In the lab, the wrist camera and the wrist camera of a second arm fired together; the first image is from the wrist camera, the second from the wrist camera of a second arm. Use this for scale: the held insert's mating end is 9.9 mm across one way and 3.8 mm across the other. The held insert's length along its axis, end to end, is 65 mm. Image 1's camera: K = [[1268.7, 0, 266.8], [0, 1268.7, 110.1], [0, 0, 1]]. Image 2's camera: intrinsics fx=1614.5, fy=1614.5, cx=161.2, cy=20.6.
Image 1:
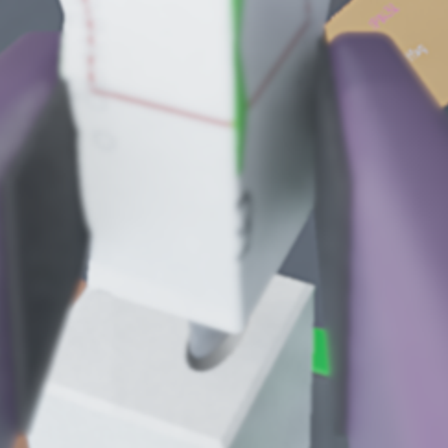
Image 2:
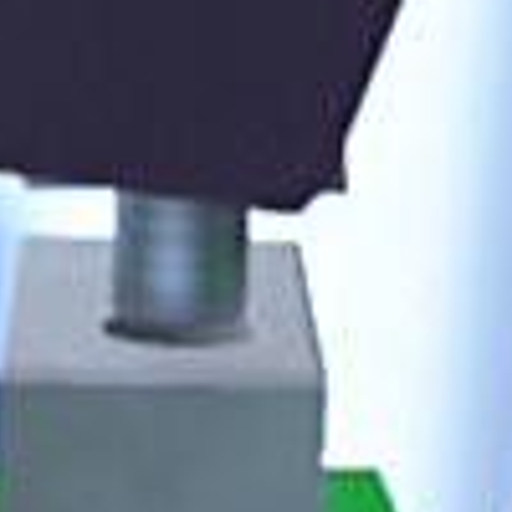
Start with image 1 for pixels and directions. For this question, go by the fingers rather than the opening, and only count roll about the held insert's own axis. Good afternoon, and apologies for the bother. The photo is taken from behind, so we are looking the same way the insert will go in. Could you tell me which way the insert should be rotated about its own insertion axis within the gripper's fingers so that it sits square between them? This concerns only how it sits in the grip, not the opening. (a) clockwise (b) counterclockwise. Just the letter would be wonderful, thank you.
b
